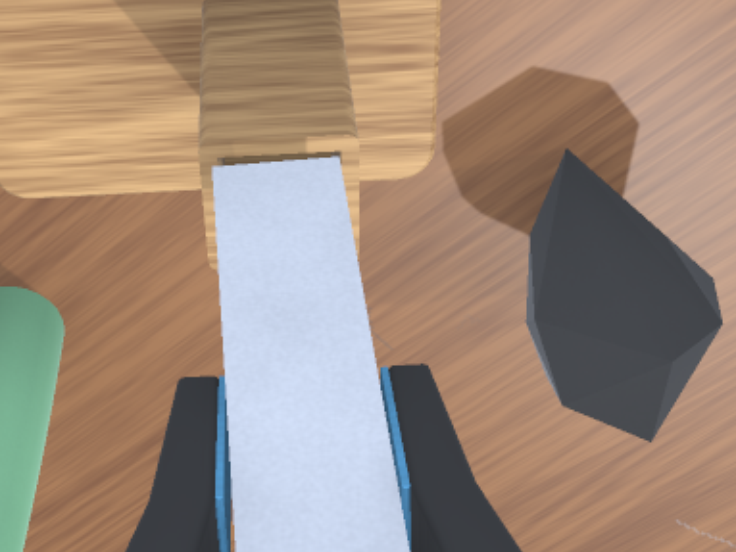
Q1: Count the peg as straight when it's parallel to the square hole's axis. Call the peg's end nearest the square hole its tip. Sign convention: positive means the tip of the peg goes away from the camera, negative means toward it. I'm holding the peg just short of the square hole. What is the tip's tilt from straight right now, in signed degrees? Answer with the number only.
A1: -4
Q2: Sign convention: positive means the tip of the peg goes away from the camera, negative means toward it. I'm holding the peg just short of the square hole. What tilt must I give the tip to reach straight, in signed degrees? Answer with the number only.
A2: 4
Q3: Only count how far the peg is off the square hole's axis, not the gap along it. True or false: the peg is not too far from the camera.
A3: True
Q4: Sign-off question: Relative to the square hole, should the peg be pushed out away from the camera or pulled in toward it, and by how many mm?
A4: Out away from the camera, 6 mm
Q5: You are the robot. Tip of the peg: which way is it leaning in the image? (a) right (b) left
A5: b
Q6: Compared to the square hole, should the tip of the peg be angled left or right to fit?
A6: Right.
